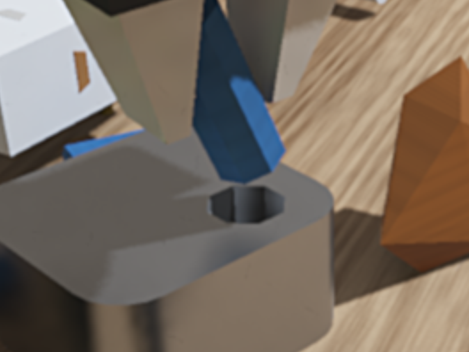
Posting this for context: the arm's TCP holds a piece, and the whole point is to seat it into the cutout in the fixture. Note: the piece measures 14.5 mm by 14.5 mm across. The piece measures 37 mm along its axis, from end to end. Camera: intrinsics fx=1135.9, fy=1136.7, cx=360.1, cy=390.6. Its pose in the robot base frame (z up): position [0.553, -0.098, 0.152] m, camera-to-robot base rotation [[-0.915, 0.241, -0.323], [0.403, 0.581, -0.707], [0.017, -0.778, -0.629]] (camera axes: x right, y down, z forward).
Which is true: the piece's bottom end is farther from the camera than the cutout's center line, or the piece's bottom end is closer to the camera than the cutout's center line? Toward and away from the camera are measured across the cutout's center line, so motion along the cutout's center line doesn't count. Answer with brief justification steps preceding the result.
Bottom at (249, 156), cutout at (246, 204)
Gap along the axis ≈ 11.9 mm
Pushed straight in, it lands at (252, 207)
Its miss has a component of 3.9 px closer to the camera
Scale that way ≈ 2.37 px/mm
Offset = 3.9 / 2.37 = 1.6 mm
Final answer: Closer
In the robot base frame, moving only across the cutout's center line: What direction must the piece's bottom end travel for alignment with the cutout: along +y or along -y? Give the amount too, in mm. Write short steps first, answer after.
Move right ≈ -1.2 mm, along [-0.95, 0.31, 0.00]
Move farther from the camera ≈ 1.6 mm, along [-0.31, -0.95, 0.00]
y: -1.2 × 0.31 + 1.6 × -0.95 = -1.9 mm
Final answer: -y, 1.9 mm
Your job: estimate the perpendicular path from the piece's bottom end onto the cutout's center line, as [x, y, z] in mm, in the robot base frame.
[0.7, -1.9, 0.0]
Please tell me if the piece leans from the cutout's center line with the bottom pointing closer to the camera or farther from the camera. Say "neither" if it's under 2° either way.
Farther
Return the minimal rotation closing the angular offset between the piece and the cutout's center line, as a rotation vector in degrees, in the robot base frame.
[8, -22, 0]
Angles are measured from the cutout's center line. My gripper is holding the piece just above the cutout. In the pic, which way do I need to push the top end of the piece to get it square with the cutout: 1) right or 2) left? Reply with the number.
1
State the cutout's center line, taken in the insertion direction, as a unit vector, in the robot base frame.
[0.00, 0.00, -1.00]
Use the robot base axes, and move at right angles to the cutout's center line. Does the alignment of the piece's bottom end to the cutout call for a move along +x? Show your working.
Move right ≈ -1.2 mm, along [-0.95, 0.31, 0.00]
Move farther from the camera ≈ 1.6 mm, along [-0.31, -0.95, 0.00]
x: -1.2 × -0.95 + 1.6 × -0.31 = 0.6 mm
Final answer: Yes
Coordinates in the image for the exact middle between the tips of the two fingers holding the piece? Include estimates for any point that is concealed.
(211, 108)
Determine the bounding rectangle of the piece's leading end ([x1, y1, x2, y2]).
[215, 129, 284, 183]
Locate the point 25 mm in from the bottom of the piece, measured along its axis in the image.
(203, 61)
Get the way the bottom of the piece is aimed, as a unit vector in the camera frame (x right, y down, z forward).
[0.27, 0.55, 0.79]
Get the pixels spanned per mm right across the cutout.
4.7
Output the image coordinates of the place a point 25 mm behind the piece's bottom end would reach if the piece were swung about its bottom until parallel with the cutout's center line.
(244, 37)
